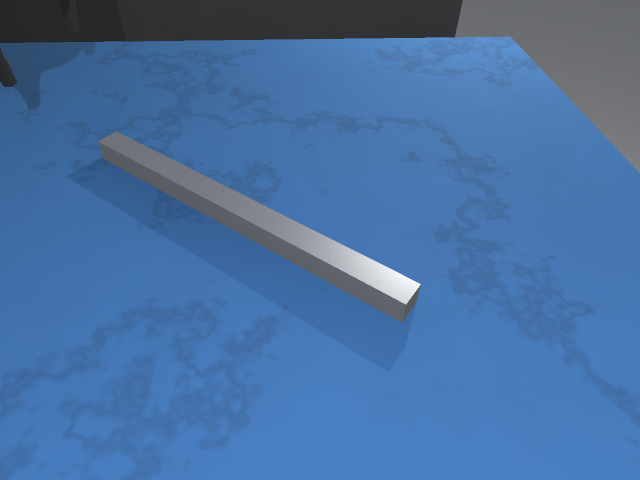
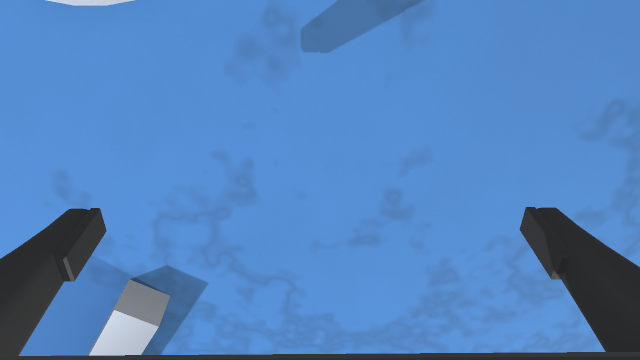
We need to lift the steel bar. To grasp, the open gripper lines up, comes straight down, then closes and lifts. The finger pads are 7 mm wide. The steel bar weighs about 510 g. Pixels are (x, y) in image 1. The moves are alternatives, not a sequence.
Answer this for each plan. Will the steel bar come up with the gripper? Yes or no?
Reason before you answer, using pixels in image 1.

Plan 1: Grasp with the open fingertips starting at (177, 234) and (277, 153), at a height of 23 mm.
Way in: clear.
Between the pads: nothing. They close 7 mm short of it.
Answer: No

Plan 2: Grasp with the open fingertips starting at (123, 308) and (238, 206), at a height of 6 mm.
Way in: a finger hits the steel bar at (233, 194).
Answer: No

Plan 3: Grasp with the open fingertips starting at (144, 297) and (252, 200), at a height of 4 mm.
Way in: clear.
The fingers overlap it by 11 mm from their tips.
Width at the pads: 16 mm
Once gripped, the pads press on it head-on.
Weight: about 510 g
Center of mass: (234, 210), 1 mm horizontally from the middle of where it's gripped
The pads can hold that.
Answer: Yes

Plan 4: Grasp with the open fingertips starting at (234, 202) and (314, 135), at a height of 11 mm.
Way in: a finger hits the steel bar at (236, 199).
Answer: No

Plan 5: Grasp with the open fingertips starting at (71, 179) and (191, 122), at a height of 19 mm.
Way in: clear.
Between the pads: nothing. They close 4 mm short of it.
Answer: No
